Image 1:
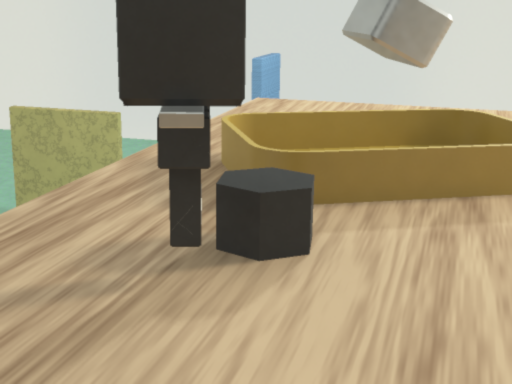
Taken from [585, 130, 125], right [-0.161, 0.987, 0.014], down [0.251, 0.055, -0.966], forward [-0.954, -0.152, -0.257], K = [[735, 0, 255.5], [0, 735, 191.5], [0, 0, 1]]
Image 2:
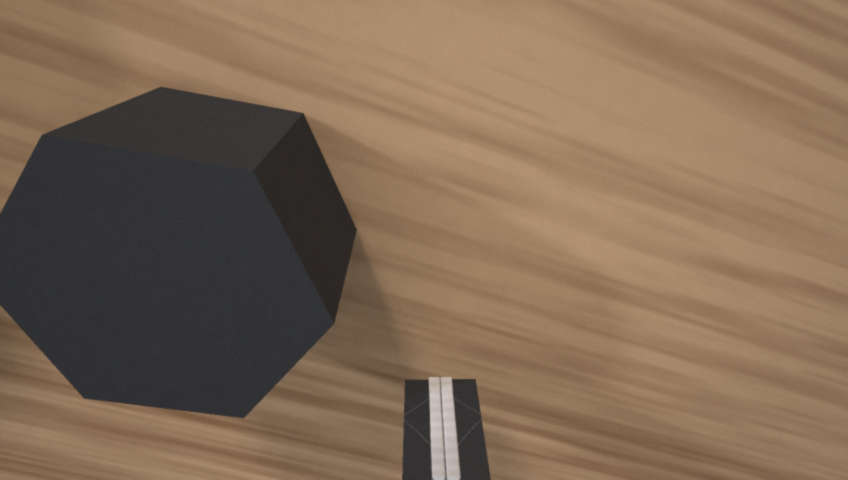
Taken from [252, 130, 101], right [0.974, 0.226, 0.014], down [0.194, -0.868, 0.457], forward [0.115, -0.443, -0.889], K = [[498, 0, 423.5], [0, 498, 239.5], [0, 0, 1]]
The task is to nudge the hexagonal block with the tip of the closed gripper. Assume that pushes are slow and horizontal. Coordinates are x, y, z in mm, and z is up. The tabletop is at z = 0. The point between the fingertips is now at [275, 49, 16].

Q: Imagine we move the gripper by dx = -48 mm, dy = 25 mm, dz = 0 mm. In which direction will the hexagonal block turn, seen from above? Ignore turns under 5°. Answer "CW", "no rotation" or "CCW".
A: no rotation

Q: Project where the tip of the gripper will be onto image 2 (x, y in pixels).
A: [230, 266]

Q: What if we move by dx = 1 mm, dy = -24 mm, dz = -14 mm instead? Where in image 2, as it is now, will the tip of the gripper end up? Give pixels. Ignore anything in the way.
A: [421, 425]
